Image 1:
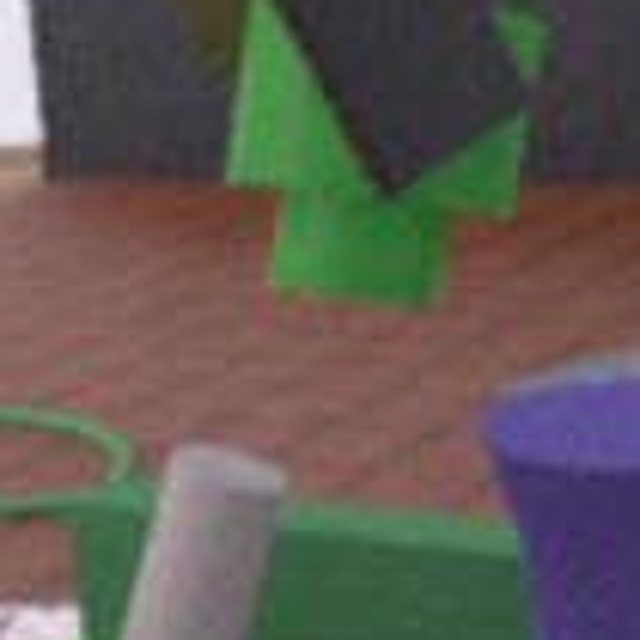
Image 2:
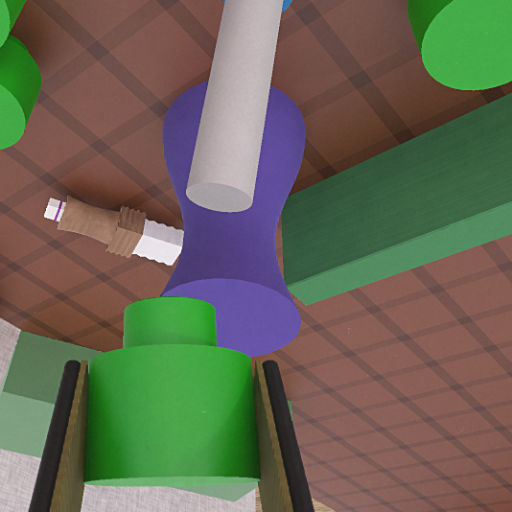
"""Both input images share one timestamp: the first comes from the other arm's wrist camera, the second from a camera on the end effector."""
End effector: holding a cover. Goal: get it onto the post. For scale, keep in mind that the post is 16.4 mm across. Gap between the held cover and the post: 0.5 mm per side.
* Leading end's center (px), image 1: [350, 297]
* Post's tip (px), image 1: [231, 467]
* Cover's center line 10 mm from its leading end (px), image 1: [363, 219]
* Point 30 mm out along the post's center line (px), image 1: [291, 256]
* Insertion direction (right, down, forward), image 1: [-0.23, 0.90, 0.38]
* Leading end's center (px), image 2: [169, 310]
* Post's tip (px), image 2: [218, 198]
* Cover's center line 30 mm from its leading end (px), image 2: [171, 449]
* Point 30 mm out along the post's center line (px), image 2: [197, 319]
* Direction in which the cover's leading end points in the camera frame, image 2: [-0.02, -0.87, 0.50]
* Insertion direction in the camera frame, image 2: [0.19, -0.88, 0.43]
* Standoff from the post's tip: 2.76 cm
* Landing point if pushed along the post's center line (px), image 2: [190, 204]
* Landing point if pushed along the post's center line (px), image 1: [292, 493]

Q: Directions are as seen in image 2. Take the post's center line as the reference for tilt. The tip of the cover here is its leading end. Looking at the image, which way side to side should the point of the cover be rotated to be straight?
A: Right

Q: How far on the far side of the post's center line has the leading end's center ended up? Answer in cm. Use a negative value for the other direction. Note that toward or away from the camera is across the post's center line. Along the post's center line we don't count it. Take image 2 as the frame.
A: +0.72

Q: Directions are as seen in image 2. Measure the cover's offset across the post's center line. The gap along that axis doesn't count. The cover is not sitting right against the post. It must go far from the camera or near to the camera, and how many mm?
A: Near to the camera, by 7.2 mm.

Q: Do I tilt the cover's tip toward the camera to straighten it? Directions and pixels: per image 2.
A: Yes.

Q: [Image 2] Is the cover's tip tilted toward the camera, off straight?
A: No.
